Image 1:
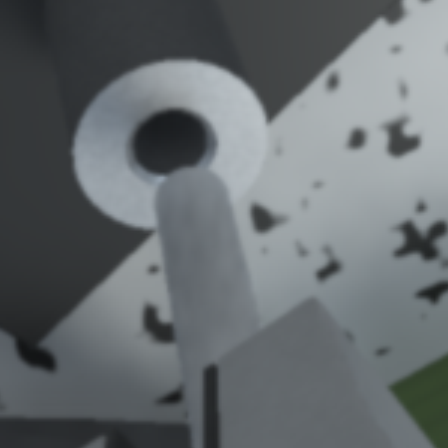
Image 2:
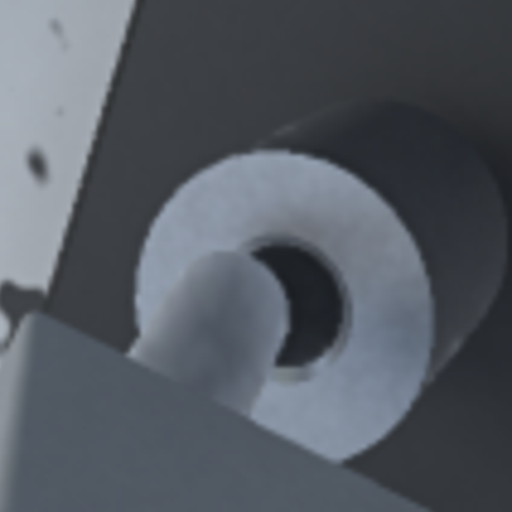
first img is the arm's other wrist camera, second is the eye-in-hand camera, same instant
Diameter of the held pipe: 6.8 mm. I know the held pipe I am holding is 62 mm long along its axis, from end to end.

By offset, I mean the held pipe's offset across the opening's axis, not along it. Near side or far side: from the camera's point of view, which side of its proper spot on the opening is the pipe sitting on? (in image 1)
Far side

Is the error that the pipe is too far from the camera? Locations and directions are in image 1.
Yes

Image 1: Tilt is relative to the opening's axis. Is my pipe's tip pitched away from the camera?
Yes.

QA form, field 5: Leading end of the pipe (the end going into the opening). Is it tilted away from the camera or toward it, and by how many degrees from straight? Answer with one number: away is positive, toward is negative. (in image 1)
8°

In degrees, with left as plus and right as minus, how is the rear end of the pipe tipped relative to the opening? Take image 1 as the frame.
+3°

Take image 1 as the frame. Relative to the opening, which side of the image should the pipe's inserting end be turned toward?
Left

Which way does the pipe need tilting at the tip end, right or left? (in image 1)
Left
